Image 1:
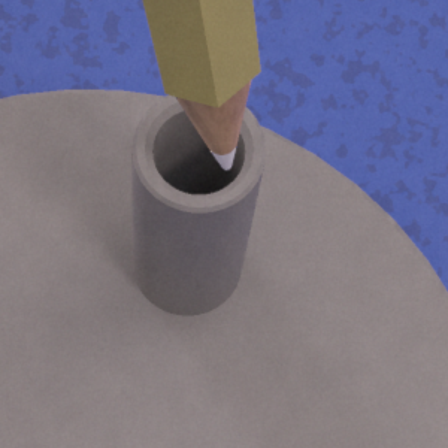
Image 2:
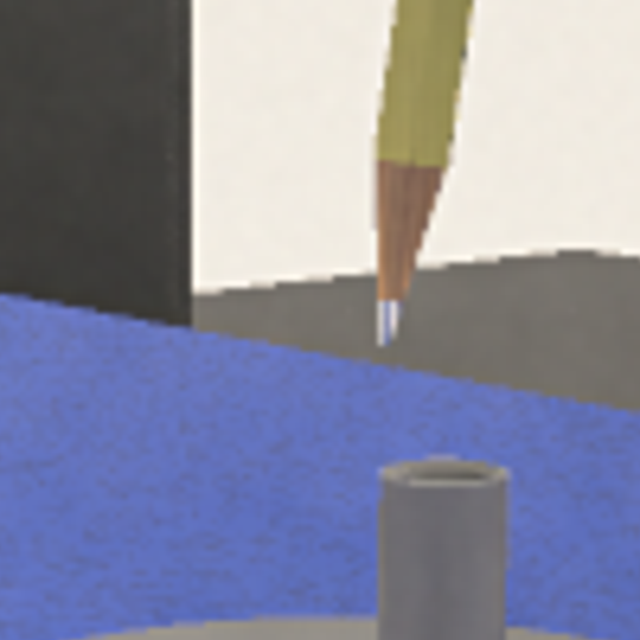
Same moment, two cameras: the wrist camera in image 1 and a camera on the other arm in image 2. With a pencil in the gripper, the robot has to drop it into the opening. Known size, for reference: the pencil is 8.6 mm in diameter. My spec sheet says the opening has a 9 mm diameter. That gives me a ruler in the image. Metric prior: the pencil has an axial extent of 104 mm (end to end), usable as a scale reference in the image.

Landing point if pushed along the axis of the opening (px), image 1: (219, 215)
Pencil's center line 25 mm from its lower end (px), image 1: (198, 9)
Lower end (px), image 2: (383, 346)
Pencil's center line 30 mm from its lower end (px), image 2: (429, 41)
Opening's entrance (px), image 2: (444, 470)

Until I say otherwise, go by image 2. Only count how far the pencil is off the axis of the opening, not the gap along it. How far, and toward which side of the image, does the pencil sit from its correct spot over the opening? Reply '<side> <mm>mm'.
left 6mm

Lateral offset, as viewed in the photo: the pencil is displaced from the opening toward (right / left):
Left

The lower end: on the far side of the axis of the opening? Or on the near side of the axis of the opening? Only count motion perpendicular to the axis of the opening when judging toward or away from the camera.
Far side

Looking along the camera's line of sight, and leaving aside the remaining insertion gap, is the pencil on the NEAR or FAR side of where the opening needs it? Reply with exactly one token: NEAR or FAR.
FAR
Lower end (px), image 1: (226, 165)

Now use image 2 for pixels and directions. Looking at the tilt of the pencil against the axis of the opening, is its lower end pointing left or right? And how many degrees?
Left, 8°

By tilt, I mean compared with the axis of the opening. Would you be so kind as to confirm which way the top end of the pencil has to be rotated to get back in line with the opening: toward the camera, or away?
Toward

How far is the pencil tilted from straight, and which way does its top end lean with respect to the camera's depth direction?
4 degrees, top end away from the camera
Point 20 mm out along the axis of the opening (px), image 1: (209, 49)
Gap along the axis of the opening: 12 mm
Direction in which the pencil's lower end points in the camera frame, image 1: [0.14, 0.27, 0.95]
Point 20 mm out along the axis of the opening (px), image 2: (447, 269)
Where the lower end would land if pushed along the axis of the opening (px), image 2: (382, 463)
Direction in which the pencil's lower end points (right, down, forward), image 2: [-0.13, 0.97, 0.22]
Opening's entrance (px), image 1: (199, 148)
